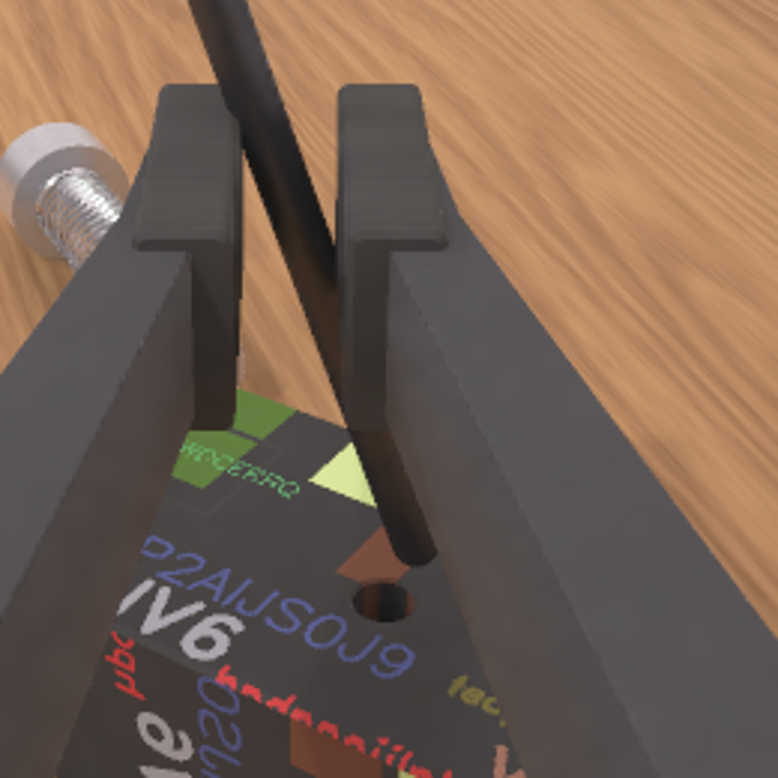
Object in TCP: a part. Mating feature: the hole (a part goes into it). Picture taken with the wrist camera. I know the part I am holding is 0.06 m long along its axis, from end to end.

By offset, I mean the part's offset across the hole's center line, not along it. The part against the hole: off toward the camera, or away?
toward the camera
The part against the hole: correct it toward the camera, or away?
away
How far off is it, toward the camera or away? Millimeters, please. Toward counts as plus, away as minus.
+1.3 mm
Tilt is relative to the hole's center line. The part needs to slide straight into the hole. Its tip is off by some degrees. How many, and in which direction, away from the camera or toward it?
3 degrees, away from the camera.
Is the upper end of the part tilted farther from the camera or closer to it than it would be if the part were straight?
closer
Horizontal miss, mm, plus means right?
3.3 mm
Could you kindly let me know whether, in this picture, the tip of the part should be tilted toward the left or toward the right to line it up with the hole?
The tip should be tilted toward the left.
